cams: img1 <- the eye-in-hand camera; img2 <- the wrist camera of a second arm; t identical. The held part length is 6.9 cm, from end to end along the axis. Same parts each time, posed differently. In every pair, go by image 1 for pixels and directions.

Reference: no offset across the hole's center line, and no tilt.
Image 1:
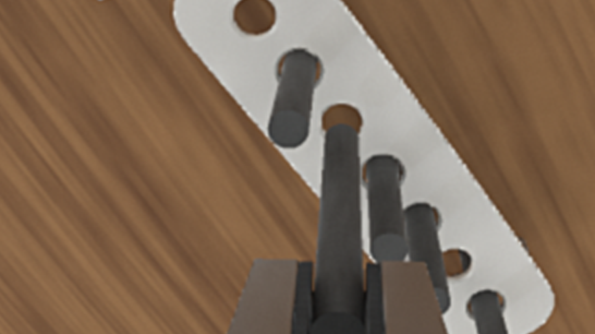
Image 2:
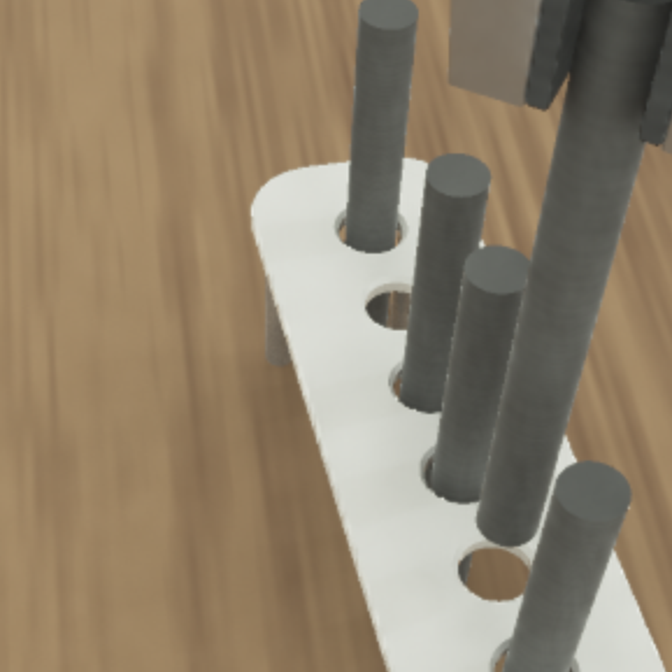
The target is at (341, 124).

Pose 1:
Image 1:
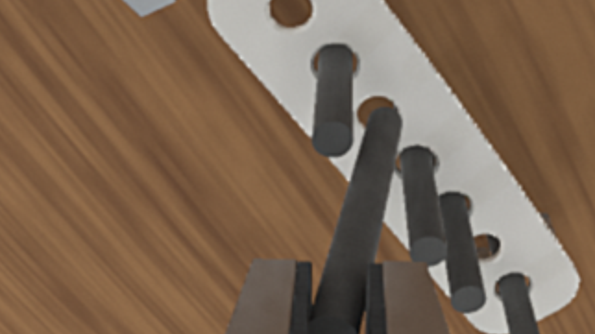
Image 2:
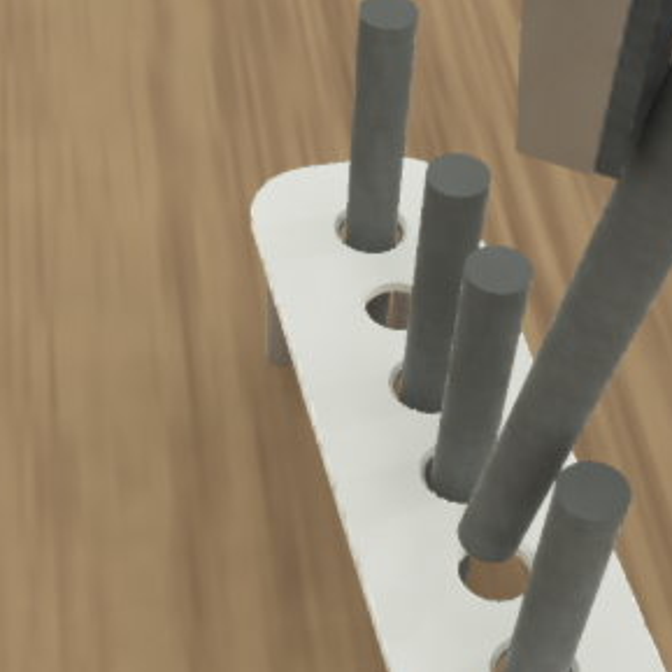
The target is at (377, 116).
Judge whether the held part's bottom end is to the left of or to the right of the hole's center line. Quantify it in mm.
1.6 mm right
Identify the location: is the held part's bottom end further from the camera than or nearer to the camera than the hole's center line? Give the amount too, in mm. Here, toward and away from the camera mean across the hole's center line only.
3.5 mm nearer
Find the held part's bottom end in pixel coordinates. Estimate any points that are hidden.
(385, 122)
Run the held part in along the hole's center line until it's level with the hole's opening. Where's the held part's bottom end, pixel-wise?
(383, 102)

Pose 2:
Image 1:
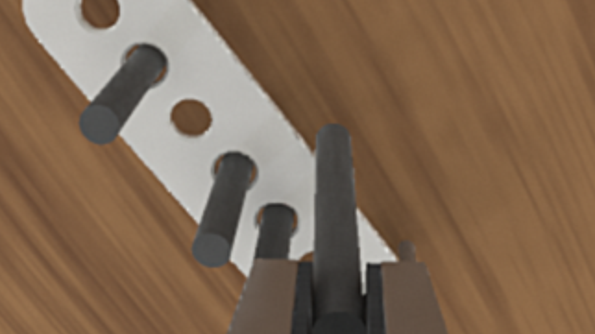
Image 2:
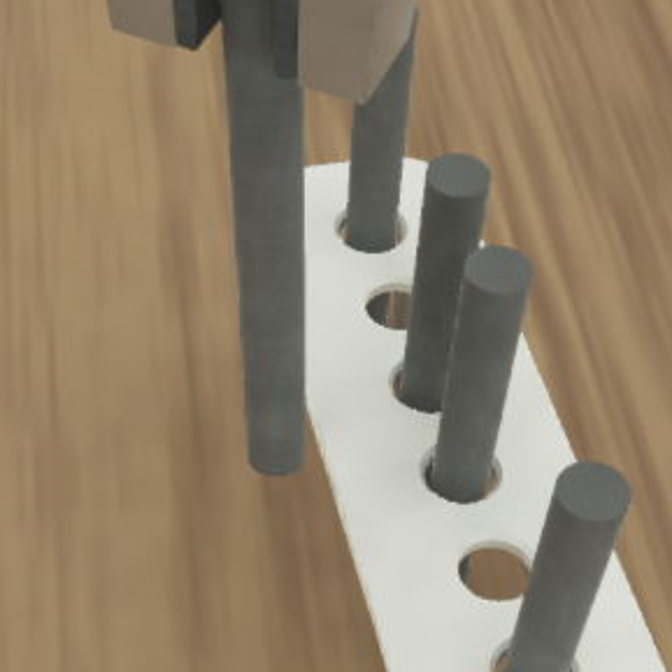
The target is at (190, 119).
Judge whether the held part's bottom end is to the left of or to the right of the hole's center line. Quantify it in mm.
32.2 mm right
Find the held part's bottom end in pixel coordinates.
(333, 139)
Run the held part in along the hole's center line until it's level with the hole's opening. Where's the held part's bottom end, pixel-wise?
(333, 134)

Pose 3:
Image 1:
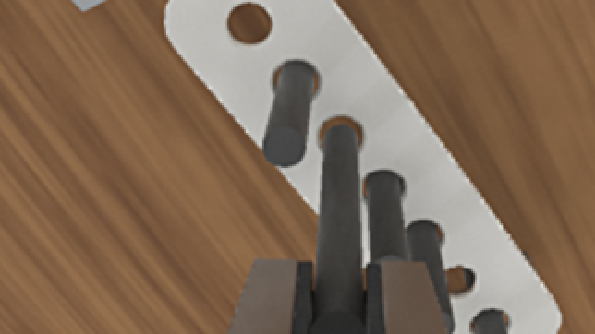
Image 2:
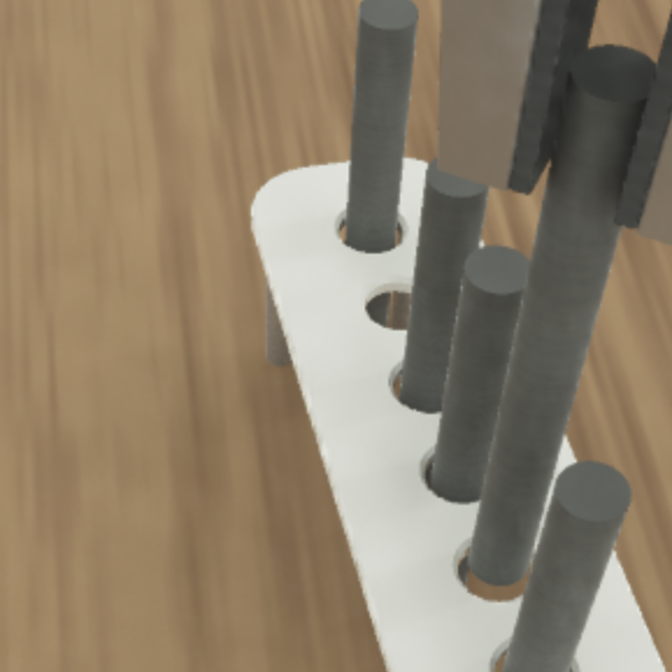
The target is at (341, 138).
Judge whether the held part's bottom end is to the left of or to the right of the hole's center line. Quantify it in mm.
0.0 mm
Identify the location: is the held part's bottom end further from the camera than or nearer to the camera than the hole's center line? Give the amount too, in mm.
0.5 mm further
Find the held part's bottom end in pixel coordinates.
(340, 141)
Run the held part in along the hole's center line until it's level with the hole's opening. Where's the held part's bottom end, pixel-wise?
(340, 139)

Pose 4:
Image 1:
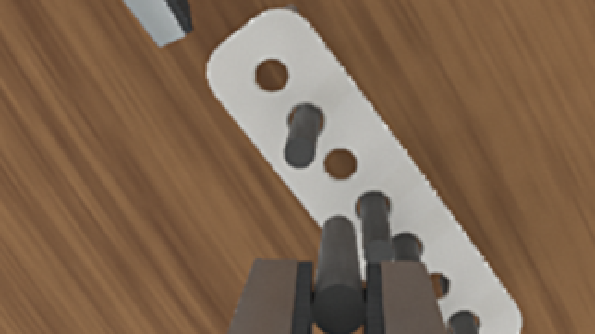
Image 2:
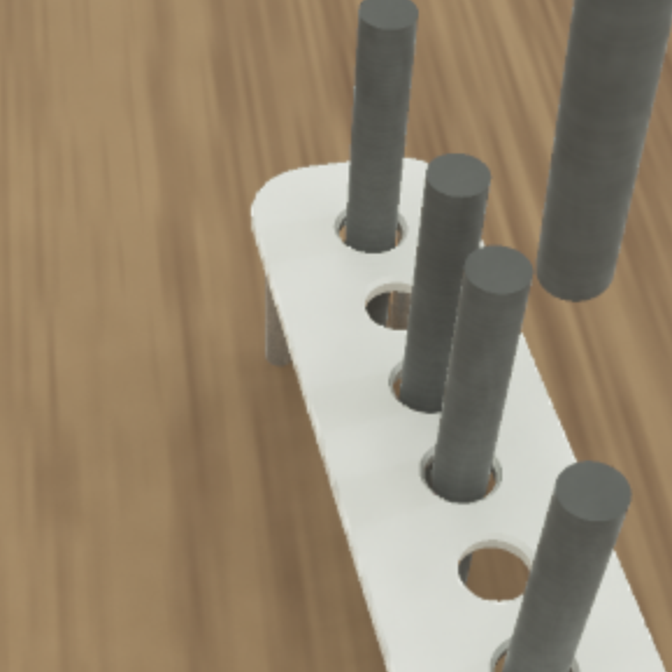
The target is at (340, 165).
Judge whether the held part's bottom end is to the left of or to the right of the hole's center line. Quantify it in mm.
0.2 mm left
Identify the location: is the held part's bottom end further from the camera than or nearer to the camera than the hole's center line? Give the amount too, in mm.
2.2 mm further
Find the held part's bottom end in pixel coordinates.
(338, 231)
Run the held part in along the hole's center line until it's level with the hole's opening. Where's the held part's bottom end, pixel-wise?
(339, 172)
